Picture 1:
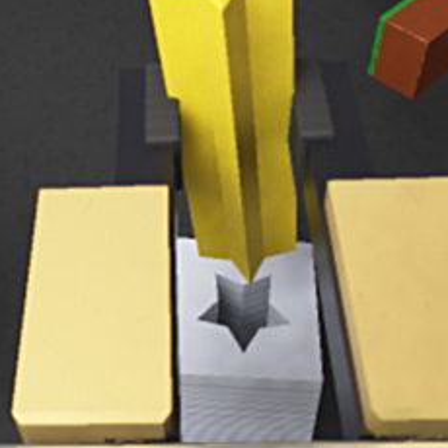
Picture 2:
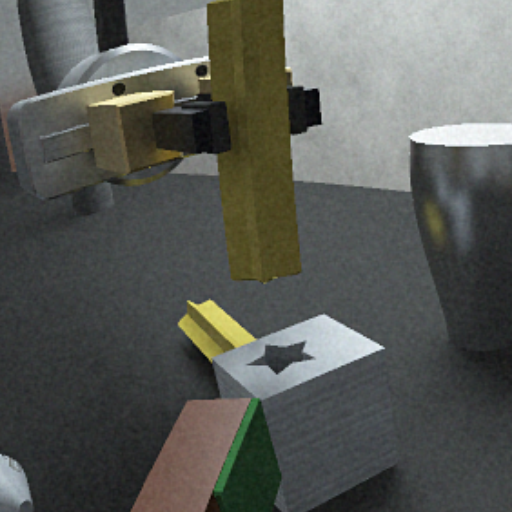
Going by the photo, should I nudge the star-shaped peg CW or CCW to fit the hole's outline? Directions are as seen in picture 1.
Nudge it 4° CW.
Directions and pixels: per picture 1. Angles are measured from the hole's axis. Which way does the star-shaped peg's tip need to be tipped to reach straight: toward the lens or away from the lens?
Toward the lens, by 4°.
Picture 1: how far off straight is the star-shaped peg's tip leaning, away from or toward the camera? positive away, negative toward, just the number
+4°
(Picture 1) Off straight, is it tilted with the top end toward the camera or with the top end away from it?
Top toward
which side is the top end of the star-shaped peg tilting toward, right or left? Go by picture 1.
left
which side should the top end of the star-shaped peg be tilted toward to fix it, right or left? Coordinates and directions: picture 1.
right
